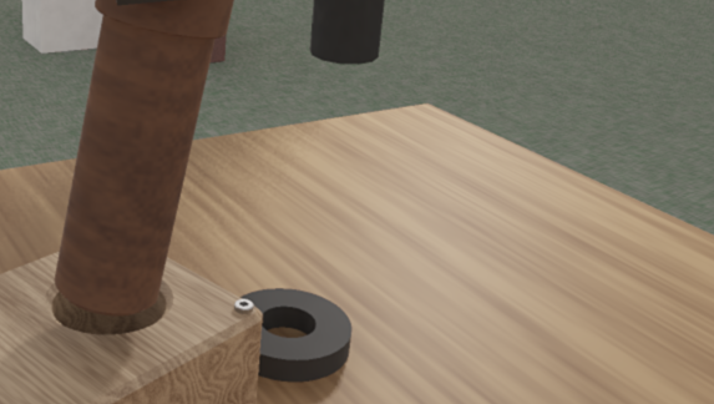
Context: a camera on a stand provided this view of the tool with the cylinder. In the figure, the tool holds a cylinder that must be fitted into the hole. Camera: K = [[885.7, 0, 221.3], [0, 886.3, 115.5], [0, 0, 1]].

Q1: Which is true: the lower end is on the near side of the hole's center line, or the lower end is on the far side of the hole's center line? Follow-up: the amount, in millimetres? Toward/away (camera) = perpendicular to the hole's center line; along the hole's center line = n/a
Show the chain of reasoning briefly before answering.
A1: Lower end at (105,291), hole at (109,298)
Gap along the axis ≈ 8.7 mm
Pushed straight in, it lands at (105,319)
Its miss has a component of 21.1 px to the near side
Scale that way ≈ 1.94 px/mm
Offset = 21.1 / 1.94 = 10.9 mm
Answer: near side, 10.9 mm
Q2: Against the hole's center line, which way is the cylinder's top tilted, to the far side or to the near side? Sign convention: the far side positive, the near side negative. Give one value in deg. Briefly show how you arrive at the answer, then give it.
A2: If it were straight, the cylinder would be seen about 59° from end-on
It's seen about 62° from end-on
Its top leans 62 - 59 = 3° to the far side, so its lower end points to the near side
Answer: 3
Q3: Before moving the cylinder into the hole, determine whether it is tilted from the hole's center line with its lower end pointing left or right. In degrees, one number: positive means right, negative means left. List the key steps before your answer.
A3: Lower end at (105,291)
50 mm back along its center line: (140,119)
If it were straight, that would be at (106,120)
The difference has a component of 34.1 px right
At about 3.94 px/mm, that's 34.1 / 3.94 = 8.7 mm
Its top leans asin(8.7 / 50) = 10° that way, so its lower end points left
Answer: -10
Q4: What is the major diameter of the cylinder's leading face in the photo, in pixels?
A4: 92 px
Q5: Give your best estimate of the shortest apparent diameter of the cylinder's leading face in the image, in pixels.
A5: 44 px
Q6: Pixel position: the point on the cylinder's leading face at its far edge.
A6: (105,270)
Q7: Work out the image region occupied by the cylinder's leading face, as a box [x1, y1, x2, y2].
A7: [60, 269, 150, 316]
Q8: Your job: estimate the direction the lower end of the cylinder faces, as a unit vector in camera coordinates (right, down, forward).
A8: [-0.21, 0.94, 0.27]
